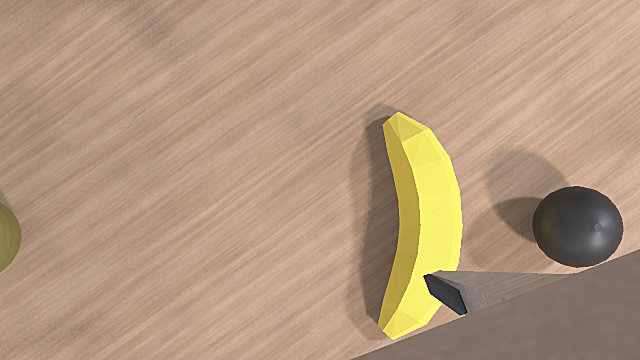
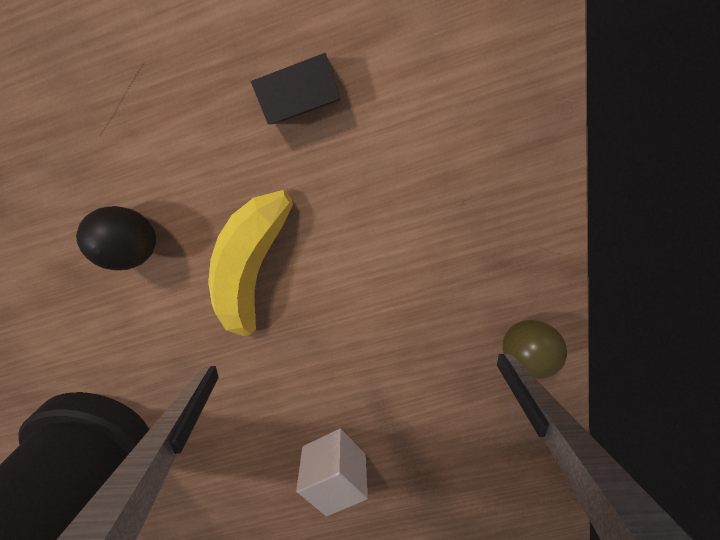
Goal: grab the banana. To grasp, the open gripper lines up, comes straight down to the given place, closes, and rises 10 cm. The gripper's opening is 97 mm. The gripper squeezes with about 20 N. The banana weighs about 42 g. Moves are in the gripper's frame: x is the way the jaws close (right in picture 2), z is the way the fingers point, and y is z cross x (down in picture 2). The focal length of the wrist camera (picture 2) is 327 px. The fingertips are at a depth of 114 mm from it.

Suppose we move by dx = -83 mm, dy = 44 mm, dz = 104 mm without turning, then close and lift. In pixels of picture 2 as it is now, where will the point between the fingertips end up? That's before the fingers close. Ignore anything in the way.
(236, 315)

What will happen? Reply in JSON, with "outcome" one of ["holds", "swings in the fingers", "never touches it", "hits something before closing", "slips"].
{"outcome": "holds"}
